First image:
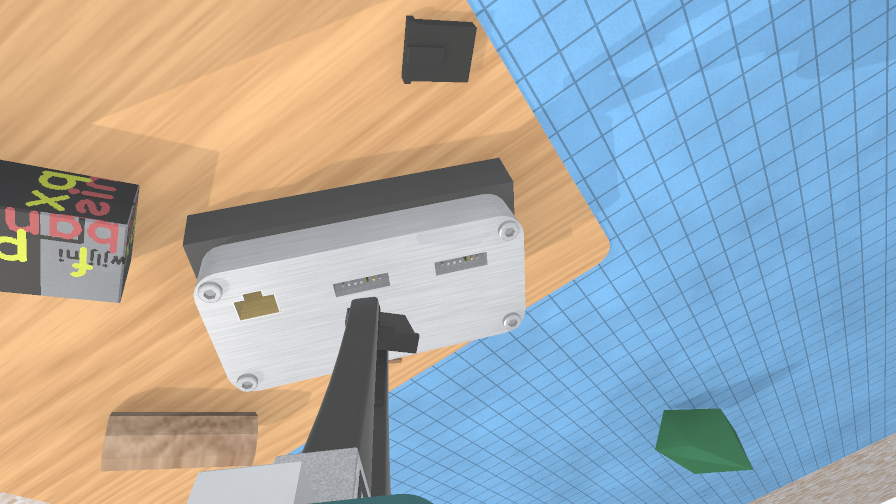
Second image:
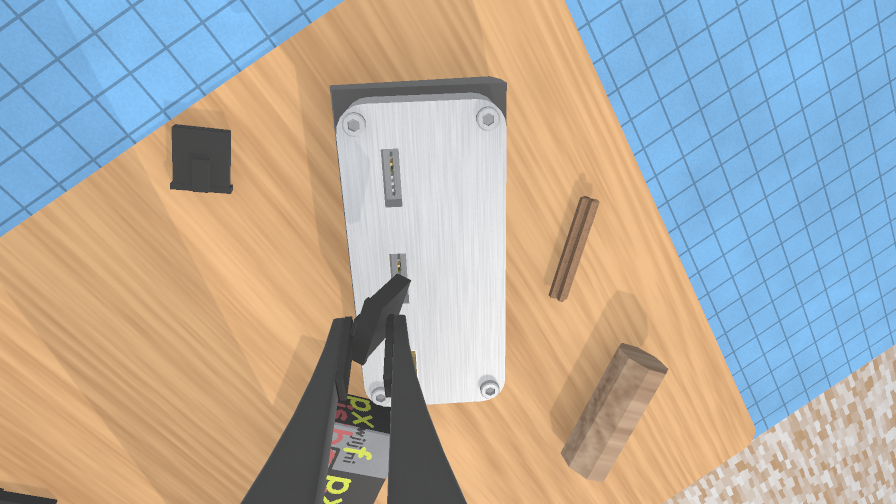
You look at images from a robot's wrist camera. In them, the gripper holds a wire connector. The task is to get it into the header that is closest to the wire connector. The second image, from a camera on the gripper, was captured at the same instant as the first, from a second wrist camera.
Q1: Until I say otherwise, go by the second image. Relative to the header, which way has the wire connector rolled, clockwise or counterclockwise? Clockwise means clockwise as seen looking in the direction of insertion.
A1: clockwise

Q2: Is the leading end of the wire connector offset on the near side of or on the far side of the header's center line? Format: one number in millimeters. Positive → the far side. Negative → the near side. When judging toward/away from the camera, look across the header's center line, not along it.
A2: -1.9

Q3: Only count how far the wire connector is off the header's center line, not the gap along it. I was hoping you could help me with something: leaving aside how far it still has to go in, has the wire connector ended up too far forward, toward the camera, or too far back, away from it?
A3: forward

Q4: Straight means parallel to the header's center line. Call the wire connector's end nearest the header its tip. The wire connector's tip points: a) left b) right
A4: b

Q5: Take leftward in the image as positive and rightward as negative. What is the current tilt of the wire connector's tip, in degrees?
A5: -22°

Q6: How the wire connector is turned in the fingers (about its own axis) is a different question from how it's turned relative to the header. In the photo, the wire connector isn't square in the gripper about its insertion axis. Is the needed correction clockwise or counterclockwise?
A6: Counterclockwise

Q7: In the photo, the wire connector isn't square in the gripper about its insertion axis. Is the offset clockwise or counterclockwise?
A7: Clockwise
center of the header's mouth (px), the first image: (362, 284)
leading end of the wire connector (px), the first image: (375, 318)
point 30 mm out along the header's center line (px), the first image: (373, 345)
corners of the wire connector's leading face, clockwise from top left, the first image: (347, 307), (404, 314), (402, 329), (344, 322)
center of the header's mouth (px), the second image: (399, 279)
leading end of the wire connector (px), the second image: (396, 300)
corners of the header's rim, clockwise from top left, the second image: (389, 254), (405, 253), (409, 303), (393, 304)
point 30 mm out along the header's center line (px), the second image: (396, 326)
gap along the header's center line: 18.7 mm
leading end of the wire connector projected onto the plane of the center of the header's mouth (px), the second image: (398, 273)
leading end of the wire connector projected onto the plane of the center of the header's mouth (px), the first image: (368, 282)
